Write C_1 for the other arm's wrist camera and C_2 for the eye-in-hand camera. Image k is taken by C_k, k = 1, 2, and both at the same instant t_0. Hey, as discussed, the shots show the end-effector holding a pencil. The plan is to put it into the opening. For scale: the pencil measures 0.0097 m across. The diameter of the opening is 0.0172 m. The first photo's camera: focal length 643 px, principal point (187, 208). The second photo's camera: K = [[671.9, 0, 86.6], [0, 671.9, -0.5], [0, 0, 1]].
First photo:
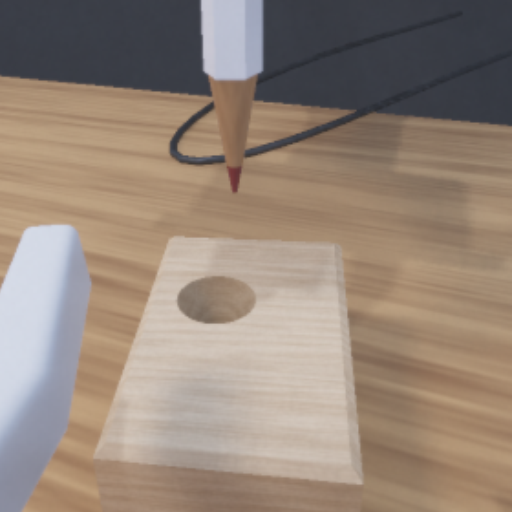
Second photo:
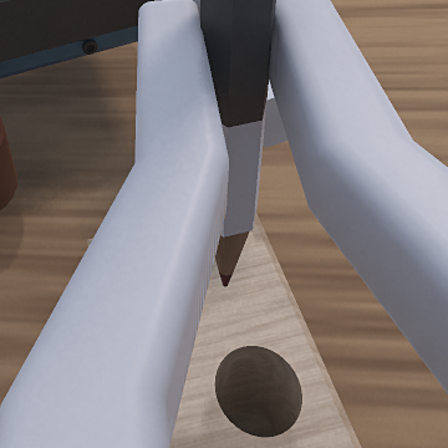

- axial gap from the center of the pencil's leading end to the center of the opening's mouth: 30.0 mm
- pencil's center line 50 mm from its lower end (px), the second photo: (234, 93)
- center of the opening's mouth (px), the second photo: (258, 389)
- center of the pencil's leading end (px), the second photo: (225, 284)
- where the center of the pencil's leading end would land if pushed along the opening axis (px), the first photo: (237, 321)
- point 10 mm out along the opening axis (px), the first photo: (214, 260)
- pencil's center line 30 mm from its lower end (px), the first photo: (232, 26)
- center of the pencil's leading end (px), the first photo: (234, 191)
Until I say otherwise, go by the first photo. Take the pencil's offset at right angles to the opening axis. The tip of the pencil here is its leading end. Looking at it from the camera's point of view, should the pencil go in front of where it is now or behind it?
behind
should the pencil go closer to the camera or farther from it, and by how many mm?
farther from the camera, 8.0 mm
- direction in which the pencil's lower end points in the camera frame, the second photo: [0.10, 0.78, 0.61]
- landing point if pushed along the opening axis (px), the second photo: (220, 358)
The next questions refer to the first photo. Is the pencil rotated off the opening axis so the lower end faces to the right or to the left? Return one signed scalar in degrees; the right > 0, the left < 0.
0
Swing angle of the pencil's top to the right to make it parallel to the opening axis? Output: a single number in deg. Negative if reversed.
0
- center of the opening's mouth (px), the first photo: (216, 298)
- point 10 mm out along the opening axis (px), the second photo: (261, 367)
